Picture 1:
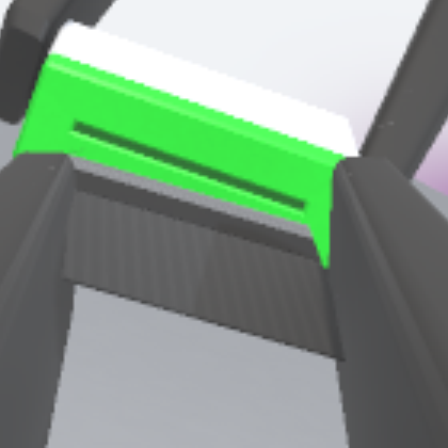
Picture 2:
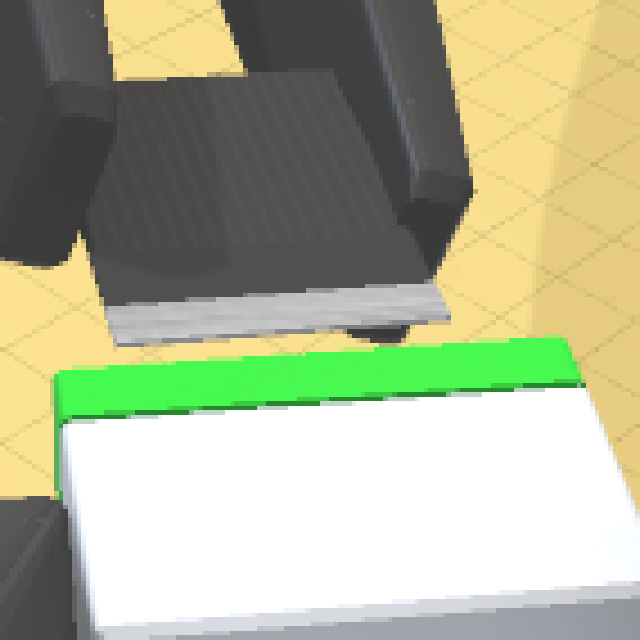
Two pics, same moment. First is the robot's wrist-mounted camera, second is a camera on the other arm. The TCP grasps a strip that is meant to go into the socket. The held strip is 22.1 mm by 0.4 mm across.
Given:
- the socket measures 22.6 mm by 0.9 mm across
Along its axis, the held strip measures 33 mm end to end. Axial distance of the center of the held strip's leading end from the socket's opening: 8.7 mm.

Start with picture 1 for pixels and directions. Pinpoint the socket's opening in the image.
(189, 167)
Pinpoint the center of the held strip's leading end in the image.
(189, 192)
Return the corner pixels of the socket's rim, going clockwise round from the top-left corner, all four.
(76, 123), (304, 203), (301, 211), (73, 132)
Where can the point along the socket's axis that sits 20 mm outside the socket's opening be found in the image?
(186, 226)
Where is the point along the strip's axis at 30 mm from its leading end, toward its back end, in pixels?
(209, 308)
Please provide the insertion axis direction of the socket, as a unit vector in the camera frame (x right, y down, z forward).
[0.02, -0.24, 0.97]
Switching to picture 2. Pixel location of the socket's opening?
(310, 414)
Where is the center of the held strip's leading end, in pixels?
(286, 332)
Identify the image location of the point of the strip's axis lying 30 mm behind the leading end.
(192, 96)
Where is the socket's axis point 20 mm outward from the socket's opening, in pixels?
(261, 234)
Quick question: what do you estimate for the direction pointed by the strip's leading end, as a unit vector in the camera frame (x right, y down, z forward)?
[0.24, 0.62, -0.75]
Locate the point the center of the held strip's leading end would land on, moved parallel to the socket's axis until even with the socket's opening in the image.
(308, 414)
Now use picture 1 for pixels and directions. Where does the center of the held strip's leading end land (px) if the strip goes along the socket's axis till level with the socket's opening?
(190, 168)
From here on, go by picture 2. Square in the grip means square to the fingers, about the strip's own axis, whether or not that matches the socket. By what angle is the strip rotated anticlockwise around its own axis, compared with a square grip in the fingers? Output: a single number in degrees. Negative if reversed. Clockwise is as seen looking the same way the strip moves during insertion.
-17
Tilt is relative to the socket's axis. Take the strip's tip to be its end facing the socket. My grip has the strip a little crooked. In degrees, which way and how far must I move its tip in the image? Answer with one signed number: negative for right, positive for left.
4°
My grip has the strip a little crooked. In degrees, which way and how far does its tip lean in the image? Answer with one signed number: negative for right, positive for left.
-4°
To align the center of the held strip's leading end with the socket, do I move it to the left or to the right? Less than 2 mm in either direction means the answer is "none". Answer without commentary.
none
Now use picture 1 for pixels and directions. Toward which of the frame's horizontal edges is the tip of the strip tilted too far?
Toward the top edge
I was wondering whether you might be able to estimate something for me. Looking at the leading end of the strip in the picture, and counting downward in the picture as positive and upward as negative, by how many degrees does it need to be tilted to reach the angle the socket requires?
+2°
